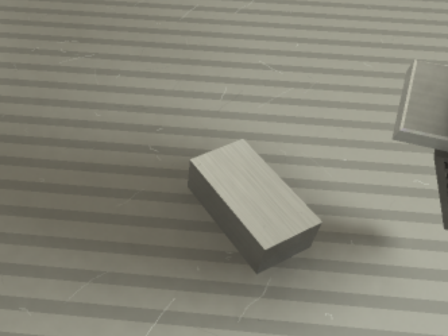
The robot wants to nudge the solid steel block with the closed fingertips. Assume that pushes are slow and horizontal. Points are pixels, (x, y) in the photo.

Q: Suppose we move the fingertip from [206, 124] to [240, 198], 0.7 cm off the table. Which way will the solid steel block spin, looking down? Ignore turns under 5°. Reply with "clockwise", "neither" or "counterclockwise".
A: neither
